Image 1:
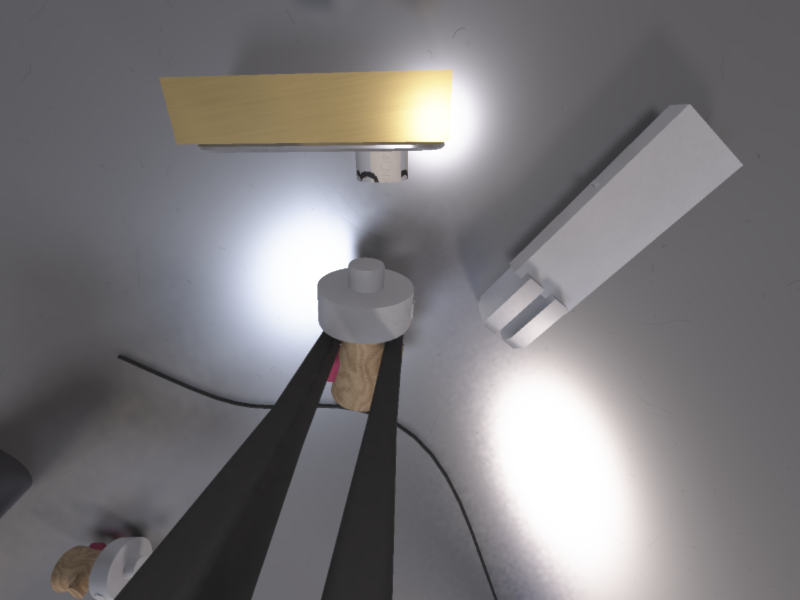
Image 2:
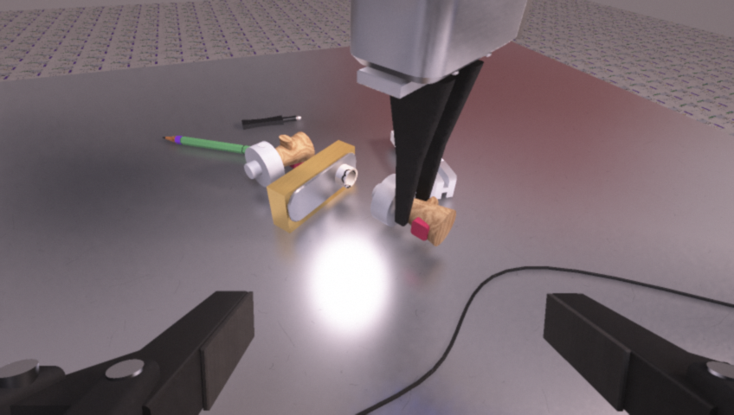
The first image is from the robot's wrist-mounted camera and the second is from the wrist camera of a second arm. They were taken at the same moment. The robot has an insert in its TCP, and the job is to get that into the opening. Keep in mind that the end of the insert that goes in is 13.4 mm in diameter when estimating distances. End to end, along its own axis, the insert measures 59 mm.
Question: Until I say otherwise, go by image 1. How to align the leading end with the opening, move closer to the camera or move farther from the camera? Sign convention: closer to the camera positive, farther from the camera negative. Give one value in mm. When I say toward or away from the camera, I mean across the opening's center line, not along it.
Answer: -4

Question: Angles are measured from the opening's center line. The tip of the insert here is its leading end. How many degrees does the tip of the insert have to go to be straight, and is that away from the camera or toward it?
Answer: 2°, away from the camera

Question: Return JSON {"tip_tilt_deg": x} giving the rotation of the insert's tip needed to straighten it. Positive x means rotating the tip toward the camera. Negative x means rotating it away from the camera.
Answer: {"tip_tilt_deg": -2}

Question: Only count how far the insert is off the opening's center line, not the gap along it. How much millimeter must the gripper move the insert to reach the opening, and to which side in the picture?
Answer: 7 mm to the right

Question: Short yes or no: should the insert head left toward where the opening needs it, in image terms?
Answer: No

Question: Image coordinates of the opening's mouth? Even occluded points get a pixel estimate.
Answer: (382, 178)

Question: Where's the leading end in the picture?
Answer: (366, 264)

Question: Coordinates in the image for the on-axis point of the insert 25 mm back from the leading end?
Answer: (364, 322)

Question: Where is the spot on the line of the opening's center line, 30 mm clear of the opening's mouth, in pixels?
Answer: (385, 262)

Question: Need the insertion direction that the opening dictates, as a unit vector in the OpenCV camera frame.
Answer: [-0.01, -0.90, -0.44]

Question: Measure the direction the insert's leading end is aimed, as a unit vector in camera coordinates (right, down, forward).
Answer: [0.07, -0.88, -0.46]

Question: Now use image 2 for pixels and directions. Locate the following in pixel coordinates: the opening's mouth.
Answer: (351, 178)

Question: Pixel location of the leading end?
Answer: (377, 191)

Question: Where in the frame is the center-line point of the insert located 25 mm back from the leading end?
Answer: (404, 206)

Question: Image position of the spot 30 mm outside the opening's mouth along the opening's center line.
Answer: (382, 192)

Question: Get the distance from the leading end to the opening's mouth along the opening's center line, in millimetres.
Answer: 29

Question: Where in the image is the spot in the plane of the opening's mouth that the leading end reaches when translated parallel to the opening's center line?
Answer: (346, 177)

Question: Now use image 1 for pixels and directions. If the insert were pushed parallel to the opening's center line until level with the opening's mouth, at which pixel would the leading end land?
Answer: (361, 180)
